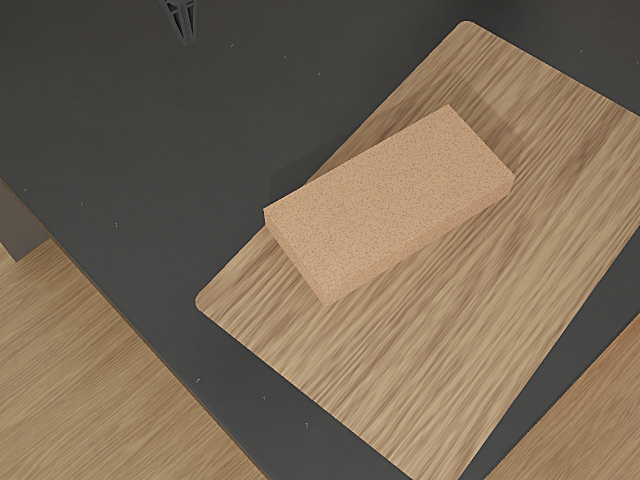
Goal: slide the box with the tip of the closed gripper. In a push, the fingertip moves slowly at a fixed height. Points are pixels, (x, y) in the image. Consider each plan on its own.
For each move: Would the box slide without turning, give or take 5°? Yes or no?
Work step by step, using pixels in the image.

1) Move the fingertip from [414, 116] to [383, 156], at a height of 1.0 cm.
Center of mass: [389, 201]
Looking along the push, its line passes 2.5 cm right of the center of mass.
The fingertip meets that side 68° from head-on, so it slides along it, and the force ends up near the center of mass.
Answer: Yes

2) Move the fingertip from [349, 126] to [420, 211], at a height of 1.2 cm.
Center of mass: [389, 201]
Looking along the push, its line passes 1.4 cm left of the center of mass.
Pushing on the left turns it clockwise.
Answer: No

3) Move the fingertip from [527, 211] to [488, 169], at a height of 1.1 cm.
Center of mass: [389, 201]
Looking along the push, its line passes 7.8 cm right of the center of mass.
Pushing on the right turns it counterclockwise.
Answer: No

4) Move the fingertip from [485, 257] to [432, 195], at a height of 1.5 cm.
Center of mass: [389, 201]
Looking along the push, its line passes 2.7 cm right of the center of mass.
Pushing on the right turns it counterclockwise.
Answer: No

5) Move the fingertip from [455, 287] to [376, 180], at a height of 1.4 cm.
Center of mass: [389, 201]
Looking along the push, its line passes 0.1 cm right of the center of mass.
That leaves almost no lever to turn it.
Answer: Yes
